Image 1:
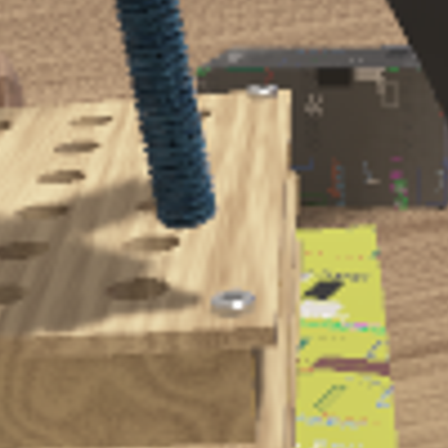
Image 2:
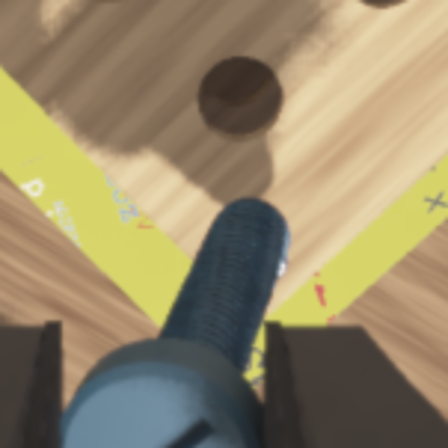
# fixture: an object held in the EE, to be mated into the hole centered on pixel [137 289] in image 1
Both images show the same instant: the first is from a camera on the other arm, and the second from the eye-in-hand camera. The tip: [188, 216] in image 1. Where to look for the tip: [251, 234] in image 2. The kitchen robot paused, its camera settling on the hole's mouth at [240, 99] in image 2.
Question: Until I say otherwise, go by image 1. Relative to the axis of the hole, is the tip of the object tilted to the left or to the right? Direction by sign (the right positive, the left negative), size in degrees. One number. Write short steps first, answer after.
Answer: Tip at [188, 216]
20 mm back along its center line: [160, 74]
If it were straight, that would be at [175, 64]
The difference has a component of 15.7 px to the left
At about 8.03 px/mm, that's 15.7 / 8.03 = 2.0 mm
Its rear end leans asin(2.0 / 20) = 6° that way, so its tip points to the right
Final answer: 6

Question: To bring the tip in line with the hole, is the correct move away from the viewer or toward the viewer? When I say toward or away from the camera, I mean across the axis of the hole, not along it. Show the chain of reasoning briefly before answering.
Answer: Tip at [188, 216], hole at [137, 289]
Gap along the axis ≈ 12.1 mm
Pushed straight in, it lands at [194, 304]
Its miss has a component of 20.0 px toward the viewer
Scale that way ≈ 2.57 px/mm
Offset = 20.0 / 2.57 = 7.8 mm
Final answer: Away

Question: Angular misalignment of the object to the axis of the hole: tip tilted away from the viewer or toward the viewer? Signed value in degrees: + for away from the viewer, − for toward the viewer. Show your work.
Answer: If it were straight, the object would be seen about 73° from end-on
It's seen about 63° from end-on
Its rear end leans 73 - 63 = 10° toward the viewer, so its tip points away from the viewer
Final answer: 10
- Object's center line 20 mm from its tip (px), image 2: [219, 309]
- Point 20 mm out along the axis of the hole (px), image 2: [248, 143]
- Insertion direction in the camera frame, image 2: [0.00, -0.36, 0.93]
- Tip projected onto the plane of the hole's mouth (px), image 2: [245, 202]

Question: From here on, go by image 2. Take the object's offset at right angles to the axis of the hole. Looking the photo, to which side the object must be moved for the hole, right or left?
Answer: Left

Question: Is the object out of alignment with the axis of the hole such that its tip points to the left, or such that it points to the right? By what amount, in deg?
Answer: 10° right
